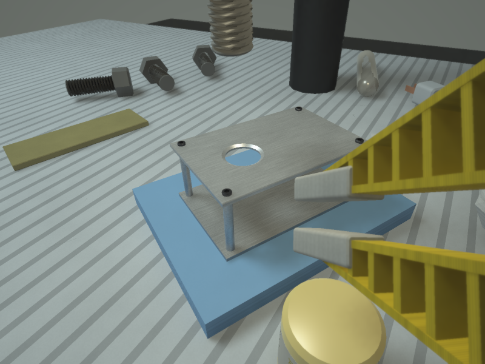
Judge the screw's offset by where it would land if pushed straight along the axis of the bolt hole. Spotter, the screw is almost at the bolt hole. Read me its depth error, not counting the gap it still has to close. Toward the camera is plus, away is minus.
-4.9 mm

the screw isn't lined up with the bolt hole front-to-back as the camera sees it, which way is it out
back, away from the camera

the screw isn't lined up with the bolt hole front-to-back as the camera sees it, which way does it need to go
forward, toward the camera

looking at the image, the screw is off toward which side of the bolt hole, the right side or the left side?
the left side

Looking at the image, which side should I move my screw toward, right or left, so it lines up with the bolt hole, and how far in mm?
Right, 3.7 mm

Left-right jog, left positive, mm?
-3.7 mm

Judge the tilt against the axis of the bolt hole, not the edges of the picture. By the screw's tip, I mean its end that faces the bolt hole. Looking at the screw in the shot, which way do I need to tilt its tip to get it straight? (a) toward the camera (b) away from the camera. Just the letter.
a
